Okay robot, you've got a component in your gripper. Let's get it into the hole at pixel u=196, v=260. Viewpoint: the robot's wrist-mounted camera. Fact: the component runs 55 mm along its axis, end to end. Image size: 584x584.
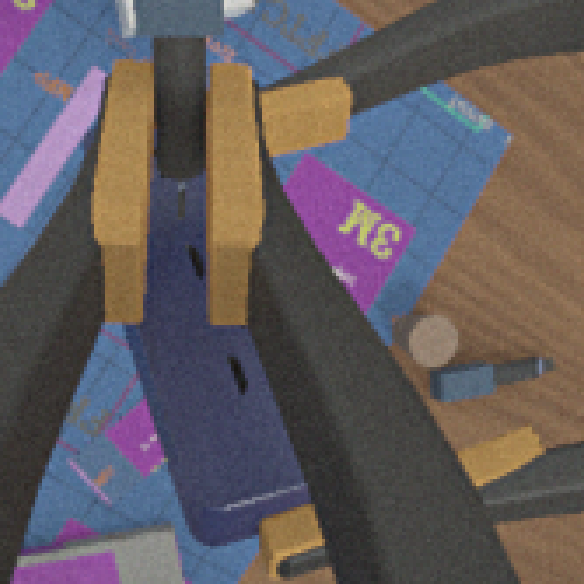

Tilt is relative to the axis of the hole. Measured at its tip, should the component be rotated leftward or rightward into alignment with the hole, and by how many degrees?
Leftward, 3°
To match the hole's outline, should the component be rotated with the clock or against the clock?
against
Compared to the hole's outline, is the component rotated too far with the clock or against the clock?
with
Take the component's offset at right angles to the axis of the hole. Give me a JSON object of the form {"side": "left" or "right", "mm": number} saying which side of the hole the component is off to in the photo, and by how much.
{"side": "left", "mm": 2.4}
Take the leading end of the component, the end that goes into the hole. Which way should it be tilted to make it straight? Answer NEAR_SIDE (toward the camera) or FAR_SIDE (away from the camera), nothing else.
FAR_SIDE
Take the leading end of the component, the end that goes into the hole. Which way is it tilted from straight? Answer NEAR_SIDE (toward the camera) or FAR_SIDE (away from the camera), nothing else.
NEAR_SIDE
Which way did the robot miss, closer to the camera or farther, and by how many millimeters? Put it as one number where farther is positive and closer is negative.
+7.6 mm
